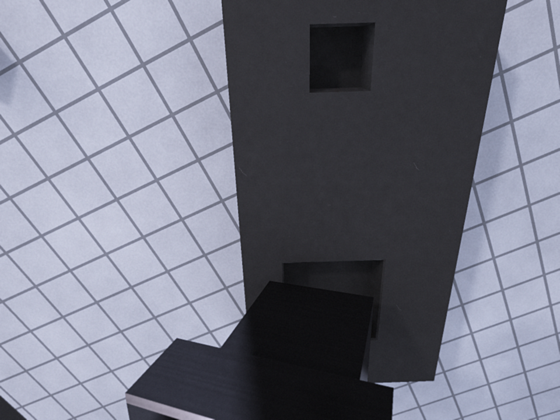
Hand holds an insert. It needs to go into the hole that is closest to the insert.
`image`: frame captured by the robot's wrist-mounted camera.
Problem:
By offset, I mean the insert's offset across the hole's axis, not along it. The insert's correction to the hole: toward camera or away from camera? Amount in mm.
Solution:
Toward camera, 2.3 mm.

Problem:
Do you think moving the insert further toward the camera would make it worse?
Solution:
No

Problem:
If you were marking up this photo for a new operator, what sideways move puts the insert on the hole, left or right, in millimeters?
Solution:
Right, 6.6 mm

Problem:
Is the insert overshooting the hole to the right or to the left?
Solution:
left

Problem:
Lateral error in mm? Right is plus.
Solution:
-6.6 mm

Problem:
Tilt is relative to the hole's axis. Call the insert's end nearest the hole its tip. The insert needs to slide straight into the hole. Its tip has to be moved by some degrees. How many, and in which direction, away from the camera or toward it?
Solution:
9 degrees, toward the camera.

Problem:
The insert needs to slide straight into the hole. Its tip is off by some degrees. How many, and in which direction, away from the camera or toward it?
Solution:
9 degrees, away from the camera.

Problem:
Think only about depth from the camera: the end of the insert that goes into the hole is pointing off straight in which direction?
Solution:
Away from the camera

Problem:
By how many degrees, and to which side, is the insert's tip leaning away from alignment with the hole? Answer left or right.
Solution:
18 degrees, right

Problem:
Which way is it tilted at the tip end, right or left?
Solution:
right
